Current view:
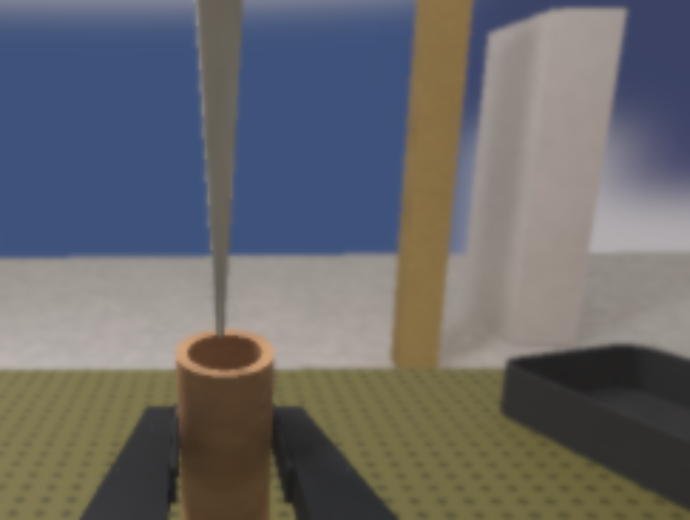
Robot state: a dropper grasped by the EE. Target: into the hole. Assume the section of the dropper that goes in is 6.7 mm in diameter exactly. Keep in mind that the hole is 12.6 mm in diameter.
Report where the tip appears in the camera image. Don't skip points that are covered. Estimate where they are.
(220, 334)
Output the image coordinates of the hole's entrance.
(224, 351)
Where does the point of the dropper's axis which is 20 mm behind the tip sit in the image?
(219, 212)
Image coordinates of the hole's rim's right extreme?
(262, 351)
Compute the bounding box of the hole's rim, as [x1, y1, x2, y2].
[187, 334, 262, 370]
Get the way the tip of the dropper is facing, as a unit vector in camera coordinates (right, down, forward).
[0.03, 0.89, 0.46]
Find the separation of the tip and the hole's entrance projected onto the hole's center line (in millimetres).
4.9
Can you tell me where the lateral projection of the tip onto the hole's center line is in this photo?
(224, 325)
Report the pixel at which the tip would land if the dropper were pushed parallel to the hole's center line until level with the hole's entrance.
(220, 361)
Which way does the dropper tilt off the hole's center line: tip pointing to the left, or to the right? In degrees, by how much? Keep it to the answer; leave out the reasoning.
0°
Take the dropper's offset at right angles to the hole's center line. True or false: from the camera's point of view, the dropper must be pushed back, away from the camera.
True
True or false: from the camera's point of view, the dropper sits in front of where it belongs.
True
